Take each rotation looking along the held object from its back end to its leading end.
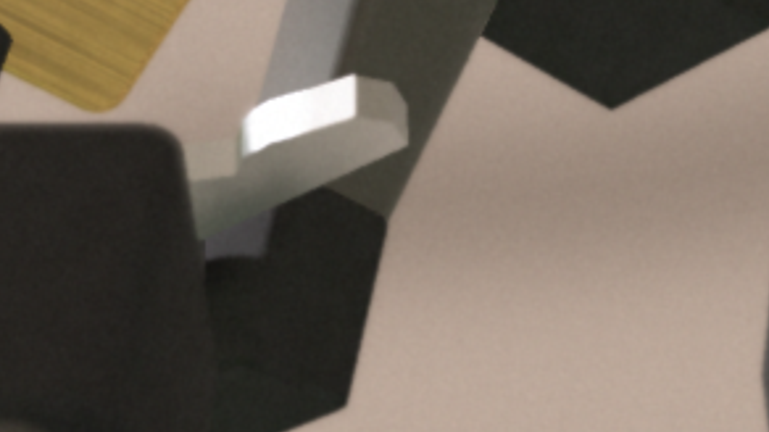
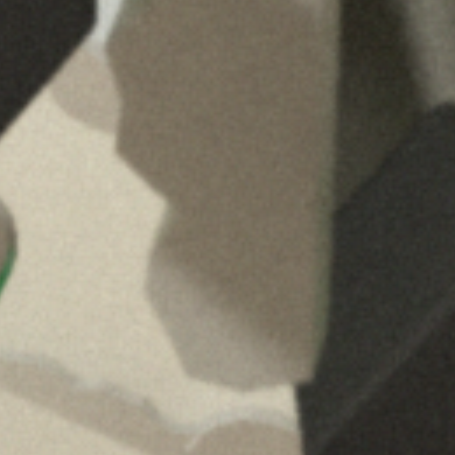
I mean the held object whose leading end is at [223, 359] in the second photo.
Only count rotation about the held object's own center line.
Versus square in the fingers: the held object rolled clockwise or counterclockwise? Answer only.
Clockwise
